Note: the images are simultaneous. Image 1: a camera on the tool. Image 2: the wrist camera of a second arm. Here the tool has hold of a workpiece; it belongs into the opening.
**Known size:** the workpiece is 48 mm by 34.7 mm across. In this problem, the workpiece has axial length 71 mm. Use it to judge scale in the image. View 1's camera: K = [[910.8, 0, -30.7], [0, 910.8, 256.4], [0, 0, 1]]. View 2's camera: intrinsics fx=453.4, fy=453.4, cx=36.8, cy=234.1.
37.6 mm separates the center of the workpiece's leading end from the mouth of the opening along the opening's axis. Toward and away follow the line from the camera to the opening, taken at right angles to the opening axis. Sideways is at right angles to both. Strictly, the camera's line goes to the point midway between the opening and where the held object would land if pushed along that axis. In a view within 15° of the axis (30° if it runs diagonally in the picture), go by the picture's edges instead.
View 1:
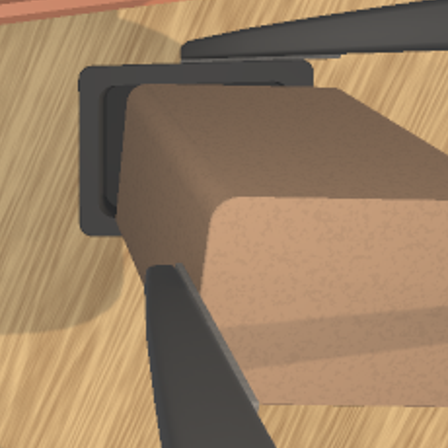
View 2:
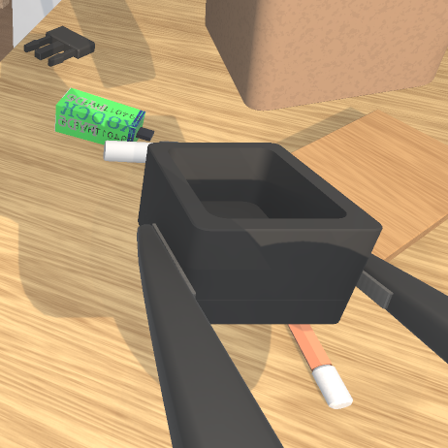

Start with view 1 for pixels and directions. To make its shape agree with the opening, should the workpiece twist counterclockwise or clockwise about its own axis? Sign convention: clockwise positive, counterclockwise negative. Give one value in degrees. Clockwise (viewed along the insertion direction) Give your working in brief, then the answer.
Across its leading end, its midline runs from (218, 235) to (240, 85)
Matched to the opening, that would run from (224, 235) to (233, 85)
So it's rolled about 4° clockwise
=> -4

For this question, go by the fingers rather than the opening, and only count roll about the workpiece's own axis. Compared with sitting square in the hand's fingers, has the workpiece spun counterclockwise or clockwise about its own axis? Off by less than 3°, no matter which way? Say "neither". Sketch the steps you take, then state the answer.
Across its leading end, its midline runs from (218, 235) to (240, 85)
Square in the fingers, that would run from (218, 235) to (240, 85)
So it's rolled about 0°
=> neither

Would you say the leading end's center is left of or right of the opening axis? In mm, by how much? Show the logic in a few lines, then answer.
Leading end at (229, 162), opening at (191, 151)
Gap along the axis ≈ 37.6 mm
Pushed straight in, it lands at (225, 149)
Its miss has a component of 33.8 px right
Scale that way ≈ 3.94 px/mm
Offset = 33.8 / 3.94 = 8.6 mm
=> Right, 8.6 mm

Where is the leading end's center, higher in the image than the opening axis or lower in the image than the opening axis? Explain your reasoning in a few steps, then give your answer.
Leading end at (229, 162), opening at (191, 151)
Gap along the axis ≈ 37.6 mm
Pushed straight in, it lands at (225, 149)
Its miss has a component of 3.0 px up in the image
Scale that way ≈ 3.84 px/mm
Offset = 3.0 / 3.84 = 0.8 mm
=> Higher

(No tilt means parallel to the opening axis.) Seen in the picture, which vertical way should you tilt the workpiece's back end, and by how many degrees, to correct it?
Up, 12°

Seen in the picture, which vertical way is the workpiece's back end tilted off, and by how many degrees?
Down, 12°

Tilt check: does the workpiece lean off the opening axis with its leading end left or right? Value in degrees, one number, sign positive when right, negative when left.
-14
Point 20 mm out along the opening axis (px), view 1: (190, 158)
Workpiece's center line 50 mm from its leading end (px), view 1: (308, 252)
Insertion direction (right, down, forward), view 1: [0.24, -0.19, 0.95]
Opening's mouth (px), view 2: (244, 177)
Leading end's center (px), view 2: (300, 45)
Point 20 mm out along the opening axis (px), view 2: (262, 109)
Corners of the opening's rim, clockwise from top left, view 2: (164, 147), (269, 147), (354, 218), (211, 218)
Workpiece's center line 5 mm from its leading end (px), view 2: (304, 24)
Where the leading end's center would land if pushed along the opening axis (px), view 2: (258, 190)

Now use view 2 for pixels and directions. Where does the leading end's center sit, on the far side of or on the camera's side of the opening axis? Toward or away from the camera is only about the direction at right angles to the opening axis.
Camera's side

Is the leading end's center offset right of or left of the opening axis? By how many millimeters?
Right, 4.4 mm
